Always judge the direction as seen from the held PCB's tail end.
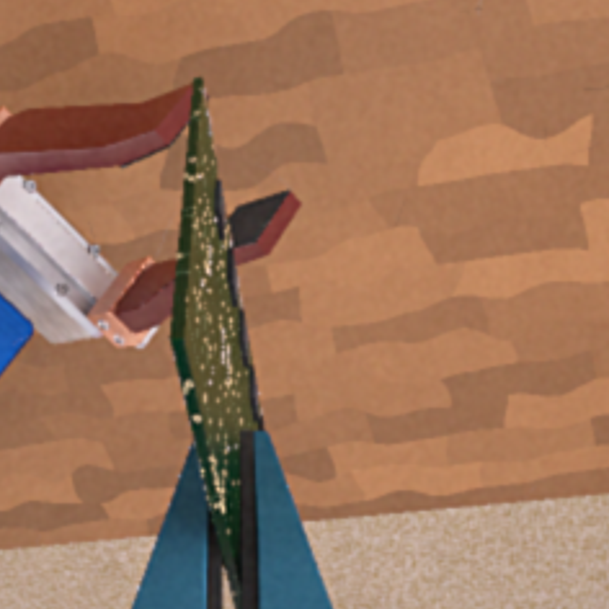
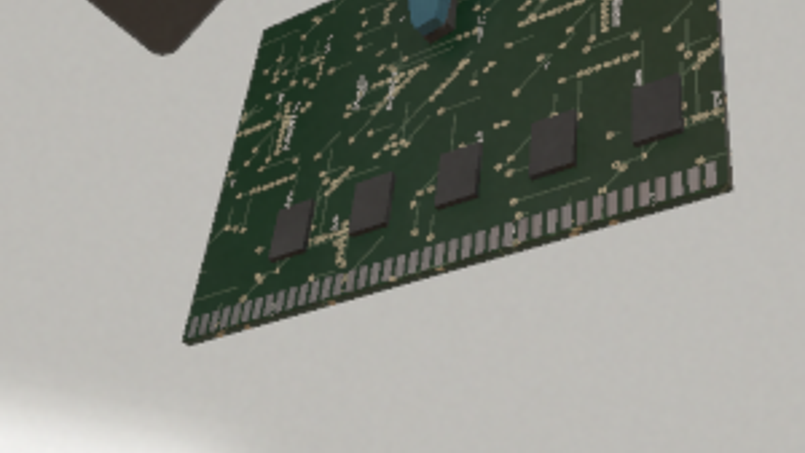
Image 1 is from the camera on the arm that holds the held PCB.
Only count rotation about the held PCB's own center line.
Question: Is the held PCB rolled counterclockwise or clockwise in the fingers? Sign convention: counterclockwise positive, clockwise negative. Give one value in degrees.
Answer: 8.4
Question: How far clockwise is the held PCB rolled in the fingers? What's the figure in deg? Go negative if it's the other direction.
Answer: -8.4
